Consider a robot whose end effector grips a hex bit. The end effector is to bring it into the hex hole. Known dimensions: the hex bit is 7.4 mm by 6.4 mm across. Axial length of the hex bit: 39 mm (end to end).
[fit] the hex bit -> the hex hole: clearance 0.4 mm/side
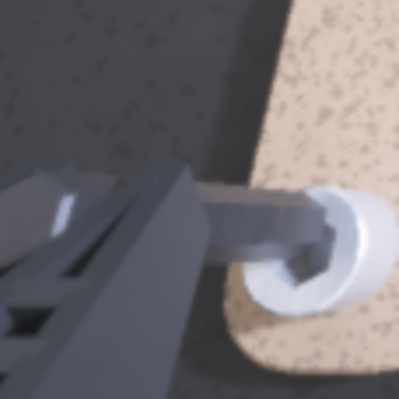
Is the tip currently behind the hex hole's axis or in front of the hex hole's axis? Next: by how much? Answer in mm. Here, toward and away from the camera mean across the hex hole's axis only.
behind, 0.3 mm
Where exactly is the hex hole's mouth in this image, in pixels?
(302, 249)
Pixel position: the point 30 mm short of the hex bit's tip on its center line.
(110, 222)
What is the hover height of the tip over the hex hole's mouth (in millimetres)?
1.4 mm
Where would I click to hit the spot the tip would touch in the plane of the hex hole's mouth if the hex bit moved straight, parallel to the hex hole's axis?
(304, 225)
